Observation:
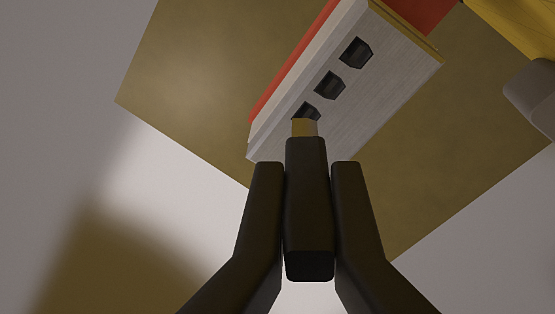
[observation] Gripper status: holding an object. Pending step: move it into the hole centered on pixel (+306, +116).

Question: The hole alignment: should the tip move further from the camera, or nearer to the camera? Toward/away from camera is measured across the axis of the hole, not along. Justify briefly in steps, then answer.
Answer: Tip at (304, 129), hole at (306, 116)
Gap along the axis ≈ 34.3 mm
Pushed straight in, it lands at (304, 83)
Its miss has a component of 32.5 px nearer to the camera
Scale that way ≈ 2.36 px/mm
Offset = 32.5 / 2.36 = 13.8 mm
So: Further
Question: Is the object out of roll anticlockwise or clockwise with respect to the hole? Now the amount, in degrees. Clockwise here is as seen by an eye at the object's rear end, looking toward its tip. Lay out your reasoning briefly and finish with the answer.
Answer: Across its tip, its midline runs from (292, 129) to (316, 129)
Matched to the hole, that would run from (294, 123) to (314, 135)
So it's rolled about 37° anticlockwise
So: Anticlockwise, 37 degrees
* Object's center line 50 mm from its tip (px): (309, 265)
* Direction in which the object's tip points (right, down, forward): [0.04, -0.56, 0.83]
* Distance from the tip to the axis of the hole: 13.8 mm
